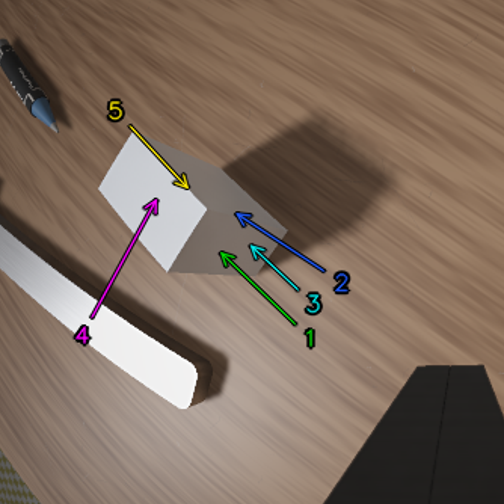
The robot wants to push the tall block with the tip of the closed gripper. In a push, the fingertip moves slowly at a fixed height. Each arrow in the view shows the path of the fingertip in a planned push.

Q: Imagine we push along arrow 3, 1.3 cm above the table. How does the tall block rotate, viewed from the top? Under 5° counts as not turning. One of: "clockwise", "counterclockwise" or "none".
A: none
